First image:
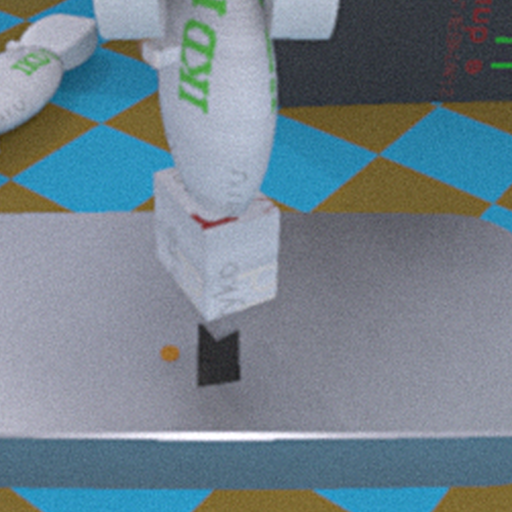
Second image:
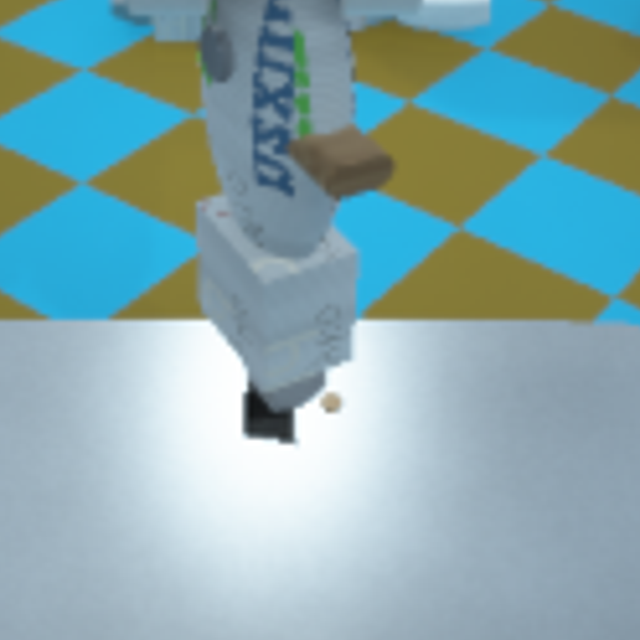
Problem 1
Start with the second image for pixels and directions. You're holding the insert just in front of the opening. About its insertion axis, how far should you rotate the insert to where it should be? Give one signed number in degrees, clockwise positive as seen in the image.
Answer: +28°
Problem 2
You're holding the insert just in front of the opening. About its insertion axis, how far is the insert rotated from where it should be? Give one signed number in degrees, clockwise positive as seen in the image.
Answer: -28°
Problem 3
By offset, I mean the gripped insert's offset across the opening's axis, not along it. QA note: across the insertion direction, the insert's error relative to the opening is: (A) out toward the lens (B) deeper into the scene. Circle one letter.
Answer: A
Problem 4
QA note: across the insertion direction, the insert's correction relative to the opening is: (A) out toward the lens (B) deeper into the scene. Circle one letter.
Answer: B
